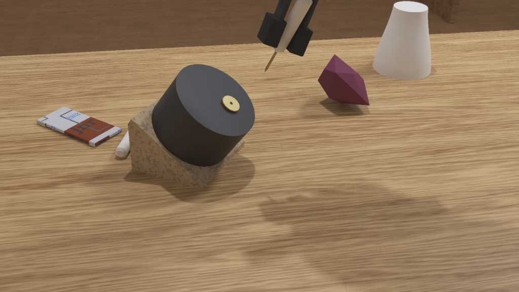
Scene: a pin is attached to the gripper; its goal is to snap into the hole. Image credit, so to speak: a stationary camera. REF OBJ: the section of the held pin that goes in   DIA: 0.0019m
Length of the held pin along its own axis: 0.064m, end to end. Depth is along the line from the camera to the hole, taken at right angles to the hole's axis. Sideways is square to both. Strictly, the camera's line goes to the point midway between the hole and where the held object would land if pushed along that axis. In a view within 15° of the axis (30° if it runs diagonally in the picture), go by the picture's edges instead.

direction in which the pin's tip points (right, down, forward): [-0.43, 0.70, 0.57]
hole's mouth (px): [231, 103]
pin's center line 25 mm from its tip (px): [280, 43]
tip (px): [264, 71]
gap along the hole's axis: 41.3 mm
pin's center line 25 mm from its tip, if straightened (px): [284, 48]
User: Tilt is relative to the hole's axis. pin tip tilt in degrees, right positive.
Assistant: 9
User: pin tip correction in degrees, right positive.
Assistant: -9
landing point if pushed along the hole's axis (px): [234, 107]
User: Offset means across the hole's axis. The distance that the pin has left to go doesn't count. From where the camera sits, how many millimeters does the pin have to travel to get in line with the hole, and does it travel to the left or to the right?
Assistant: 3.8 mm, to the left
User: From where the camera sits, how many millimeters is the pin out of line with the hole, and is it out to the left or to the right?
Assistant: 3.8 mm, to the right
